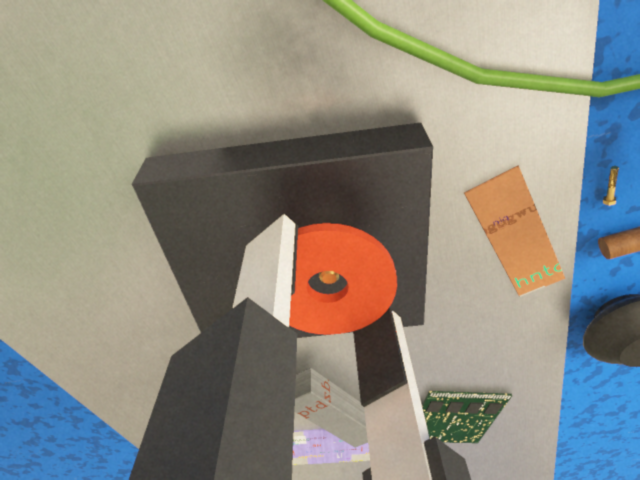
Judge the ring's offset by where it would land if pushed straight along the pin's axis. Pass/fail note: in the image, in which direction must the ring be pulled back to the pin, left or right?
Right

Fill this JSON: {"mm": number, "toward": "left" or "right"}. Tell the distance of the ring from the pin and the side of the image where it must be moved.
{"mm": 0.7, "toward": "right"}

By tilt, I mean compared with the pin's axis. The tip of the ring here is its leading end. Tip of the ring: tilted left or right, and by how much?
Right by 3°

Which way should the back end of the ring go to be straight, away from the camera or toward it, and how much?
Away from the camera, 4 degrees.

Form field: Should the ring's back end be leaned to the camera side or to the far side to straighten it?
The back end should be leaned 4° to the far side.

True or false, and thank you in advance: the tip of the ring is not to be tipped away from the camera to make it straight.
True

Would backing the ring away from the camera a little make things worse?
No

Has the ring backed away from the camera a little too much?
No

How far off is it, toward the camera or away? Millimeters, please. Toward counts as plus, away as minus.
+2.3 mm
